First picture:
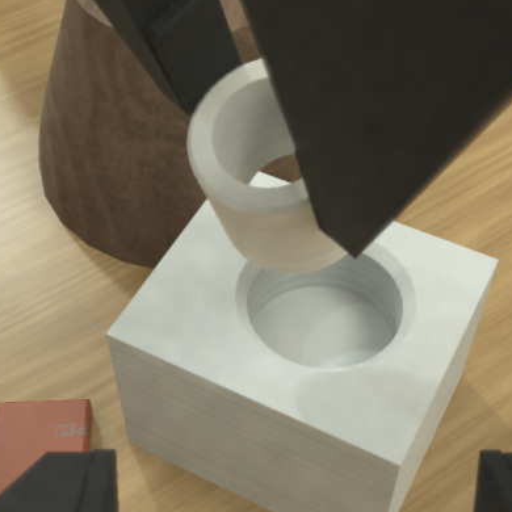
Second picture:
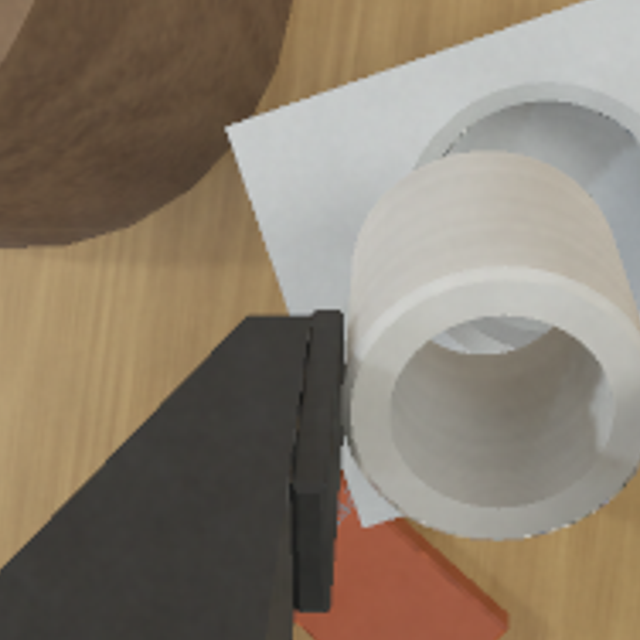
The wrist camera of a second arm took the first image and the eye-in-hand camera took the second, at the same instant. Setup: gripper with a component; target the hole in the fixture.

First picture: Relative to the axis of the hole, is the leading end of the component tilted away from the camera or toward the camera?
away

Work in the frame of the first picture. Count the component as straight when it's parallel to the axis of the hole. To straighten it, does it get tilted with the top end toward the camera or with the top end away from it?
Top away

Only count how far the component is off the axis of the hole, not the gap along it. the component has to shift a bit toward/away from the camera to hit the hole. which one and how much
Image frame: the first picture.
toward, 2.4 mm

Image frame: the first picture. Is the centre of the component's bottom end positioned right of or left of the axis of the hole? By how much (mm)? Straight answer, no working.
5.9 mm left

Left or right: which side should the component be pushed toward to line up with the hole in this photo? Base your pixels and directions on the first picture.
right

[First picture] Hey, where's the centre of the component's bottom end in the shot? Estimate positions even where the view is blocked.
[296, 201]

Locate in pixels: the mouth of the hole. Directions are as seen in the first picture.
[325, 296]

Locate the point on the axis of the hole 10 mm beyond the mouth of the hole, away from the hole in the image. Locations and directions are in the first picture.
[328, 259]

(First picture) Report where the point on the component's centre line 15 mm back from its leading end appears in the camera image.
[281, 158]

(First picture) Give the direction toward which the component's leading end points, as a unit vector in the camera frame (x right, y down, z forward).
[0.20, 0.33, 0.92]

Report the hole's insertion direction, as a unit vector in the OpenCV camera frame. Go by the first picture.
[0.01, 0.60, 0.80]

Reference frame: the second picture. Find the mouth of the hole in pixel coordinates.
[547, 228]

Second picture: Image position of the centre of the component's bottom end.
[484, 273]

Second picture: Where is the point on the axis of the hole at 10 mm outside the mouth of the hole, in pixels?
[548, 238]

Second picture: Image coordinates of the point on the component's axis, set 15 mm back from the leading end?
[494, 358]

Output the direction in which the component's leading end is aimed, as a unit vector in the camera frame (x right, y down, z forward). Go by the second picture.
[-0.01, -0.35, 0.94]

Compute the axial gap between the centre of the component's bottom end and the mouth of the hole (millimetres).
21.0

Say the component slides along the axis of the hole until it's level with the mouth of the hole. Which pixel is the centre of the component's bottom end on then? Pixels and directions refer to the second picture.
[491, 247]

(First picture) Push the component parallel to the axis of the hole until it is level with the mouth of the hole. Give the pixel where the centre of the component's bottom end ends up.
[292, 283]

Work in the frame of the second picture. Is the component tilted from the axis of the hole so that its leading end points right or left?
left

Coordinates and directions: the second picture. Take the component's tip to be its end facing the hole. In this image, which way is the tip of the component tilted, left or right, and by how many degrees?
Left, 5.1 degrees
